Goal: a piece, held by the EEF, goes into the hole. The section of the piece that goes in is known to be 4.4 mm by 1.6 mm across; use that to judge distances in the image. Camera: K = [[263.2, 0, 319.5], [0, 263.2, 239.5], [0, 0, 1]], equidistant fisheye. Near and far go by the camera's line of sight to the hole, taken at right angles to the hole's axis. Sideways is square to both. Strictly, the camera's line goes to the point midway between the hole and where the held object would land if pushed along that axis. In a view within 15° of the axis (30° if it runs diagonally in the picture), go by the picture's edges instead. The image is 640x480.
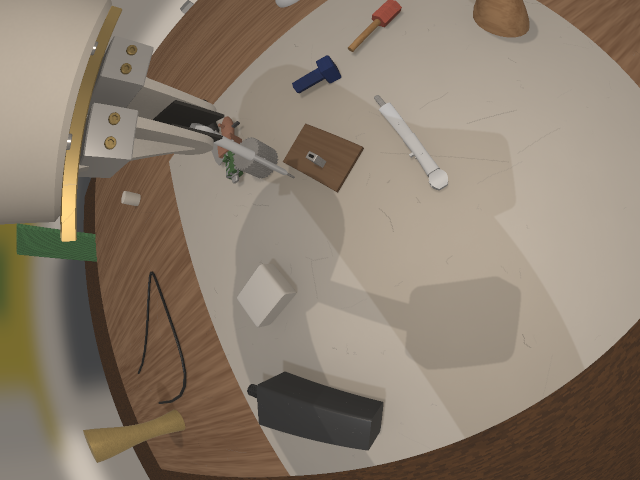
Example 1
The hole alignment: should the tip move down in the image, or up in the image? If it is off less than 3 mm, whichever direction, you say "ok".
up
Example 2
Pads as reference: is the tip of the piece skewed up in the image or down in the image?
down
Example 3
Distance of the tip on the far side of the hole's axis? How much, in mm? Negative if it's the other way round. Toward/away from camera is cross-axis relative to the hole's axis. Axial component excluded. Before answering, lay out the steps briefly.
Tip at (292, 176), hole at (311, 156)
Gap along the axis ≈ 0.7 mm
Pushed straight in, it lands at (293, 177)
Its miss has a component of 3.9 px away from the camera
Scale that way ≈ 1.18 px/mm
Offset = 3.9 / 1.18 = 3.3 mm
=> 3.3
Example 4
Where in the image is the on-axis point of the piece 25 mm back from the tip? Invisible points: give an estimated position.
(268, 164)
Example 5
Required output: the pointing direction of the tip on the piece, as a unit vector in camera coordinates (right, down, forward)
[0.48, 0.10, 0.87]
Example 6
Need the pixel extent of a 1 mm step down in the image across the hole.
1.5
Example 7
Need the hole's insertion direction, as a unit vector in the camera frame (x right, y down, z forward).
[0.48, 0.10, 0.87]
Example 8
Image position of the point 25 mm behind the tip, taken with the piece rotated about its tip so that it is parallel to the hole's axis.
(268, 164)
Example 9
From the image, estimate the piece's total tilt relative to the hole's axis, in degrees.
0
